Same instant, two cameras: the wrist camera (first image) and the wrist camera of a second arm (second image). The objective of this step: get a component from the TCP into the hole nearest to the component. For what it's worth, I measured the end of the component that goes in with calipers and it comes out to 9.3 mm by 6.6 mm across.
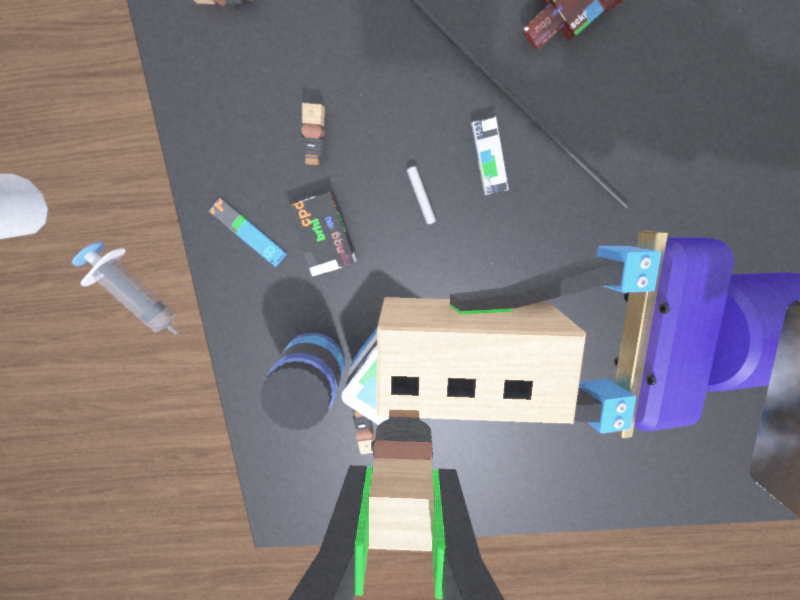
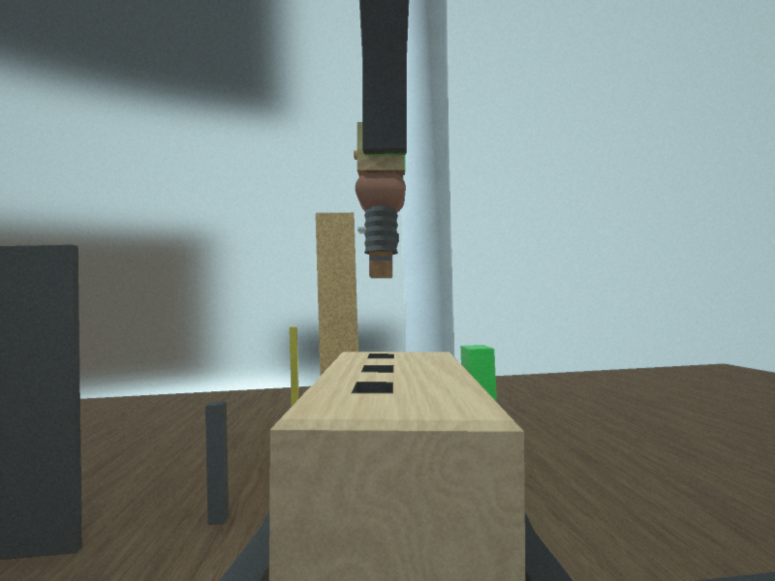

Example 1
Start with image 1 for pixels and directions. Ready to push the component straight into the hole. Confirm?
Yes. It's lined up and straight, so guide it straight in.
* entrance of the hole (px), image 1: (405, 385)
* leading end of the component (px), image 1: (404, 418)
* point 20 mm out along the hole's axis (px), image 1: (404, 414)
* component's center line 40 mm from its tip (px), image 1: (401, 513)
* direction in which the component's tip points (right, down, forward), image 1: [0.03, -0.24, 0.97]
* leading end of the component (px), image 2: (381, 277)
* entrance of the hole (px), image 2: (381, 356)
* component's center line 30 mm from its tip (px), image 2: (381, 175)
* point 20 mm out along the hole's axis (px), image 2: (381, 287)
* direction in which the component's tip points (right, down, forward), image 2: [0.00, 1.00, -0.02]
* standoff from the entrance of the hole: 22.9 mm
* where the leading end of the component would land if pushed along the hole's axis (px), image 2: (381, 356)
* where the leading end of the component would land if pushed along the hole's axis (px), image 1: (405, 385)
